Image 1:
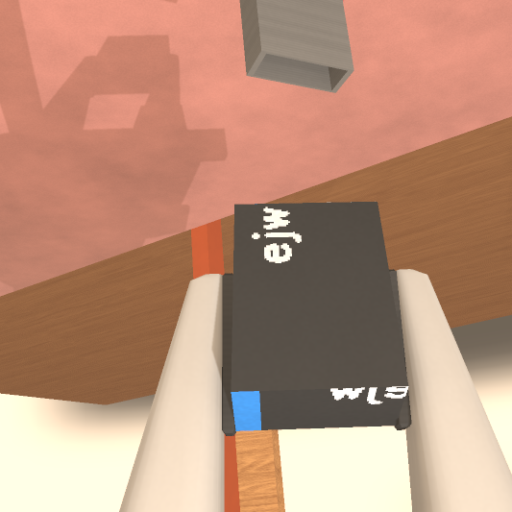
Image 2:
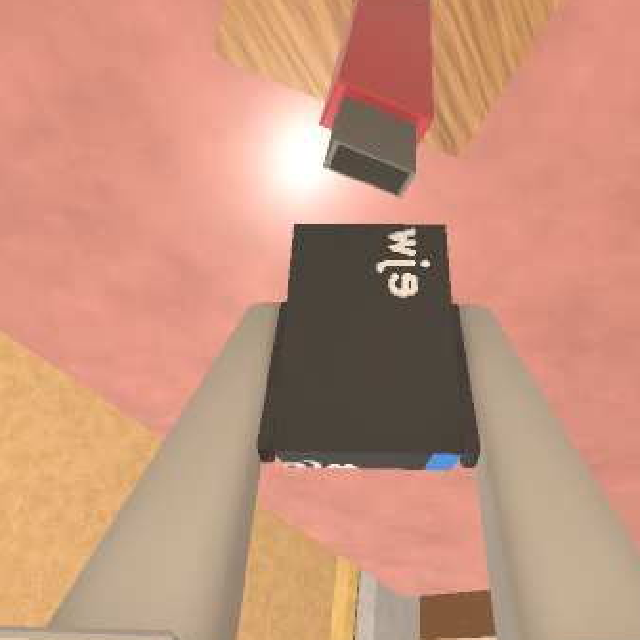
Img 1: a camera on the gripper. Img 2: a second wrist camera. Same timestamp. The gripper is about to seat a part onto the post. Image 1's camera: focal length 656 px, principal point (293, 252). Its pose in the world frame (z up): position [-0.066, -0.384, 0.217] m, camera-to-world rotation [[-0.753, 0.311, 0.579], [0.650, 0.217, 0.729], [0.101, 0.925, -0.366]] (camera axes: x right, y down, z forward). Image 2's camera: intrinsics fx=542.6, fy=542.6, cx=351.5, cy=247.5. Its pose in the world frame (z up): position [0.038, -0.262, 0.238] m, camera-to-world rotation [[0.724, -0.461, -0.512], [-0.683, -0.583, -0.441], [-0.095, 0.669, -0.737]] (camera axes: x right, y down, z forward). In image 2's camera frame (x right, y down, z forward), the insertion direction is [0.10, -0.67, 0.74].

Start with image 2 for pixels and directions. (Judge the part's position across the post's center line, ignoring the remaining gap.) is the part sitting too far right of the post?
yes
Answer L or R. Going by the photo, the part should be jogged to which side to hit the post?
L
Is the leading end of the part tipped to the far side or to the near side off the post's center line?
Near side
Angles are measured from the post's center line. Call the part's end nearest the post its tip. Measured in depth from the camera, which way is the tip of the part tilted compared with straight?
Toward the camera
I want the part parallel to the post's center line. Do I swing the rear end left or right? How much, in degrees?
Left, 5°
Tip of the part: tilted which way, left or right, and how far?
5° to the left
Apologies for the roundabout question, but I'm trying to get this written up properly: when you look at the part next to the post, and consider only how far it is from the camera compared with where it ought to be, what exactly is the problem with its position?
It's too close to the camera
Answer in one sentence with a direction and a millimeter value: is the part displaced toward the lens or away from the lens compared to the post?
It is displaced 4.8 mm toward the lens.
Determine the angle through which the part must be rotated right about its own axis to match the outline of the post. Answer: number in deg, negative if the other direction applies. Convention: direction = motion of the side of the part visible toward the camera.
23
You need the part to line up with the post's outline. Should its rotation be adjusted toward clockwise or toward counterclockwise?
It should be adjusted toward clockwise.
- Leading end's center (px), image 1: (305, 226)
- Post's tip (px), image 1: (300, 73)
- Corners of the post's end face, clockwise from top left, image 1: (261, 50), (354, 70), (335, 93), (246, 75)
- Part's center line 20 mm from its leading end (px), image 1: (312, 326)
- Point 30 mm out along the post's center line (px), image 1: (320, 225)
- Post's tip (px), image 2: (369, 170)
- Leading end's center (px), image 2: (369, 243)
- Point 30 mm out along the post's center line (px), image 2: (356, 271)
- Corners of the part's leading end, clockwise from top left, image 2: (294, 222), (445, 223), (436, 262), (302, 261)
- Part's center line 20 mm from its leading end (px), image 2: (368, 361)
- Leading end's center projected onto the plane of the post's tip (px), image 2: (379, 151)
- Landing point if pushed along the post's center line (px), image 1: (288, 89)
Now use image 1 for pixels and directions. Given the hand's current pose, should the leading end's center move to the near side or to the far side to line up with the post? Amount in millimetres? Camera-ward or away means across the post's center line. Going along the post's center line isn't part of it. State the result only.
Near side, 4.4 mm
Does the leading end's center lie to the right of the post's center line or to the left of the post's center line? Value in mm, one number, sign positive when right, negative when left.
-2.5
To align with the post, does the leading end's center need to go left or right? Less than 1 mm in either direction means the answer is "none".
Right
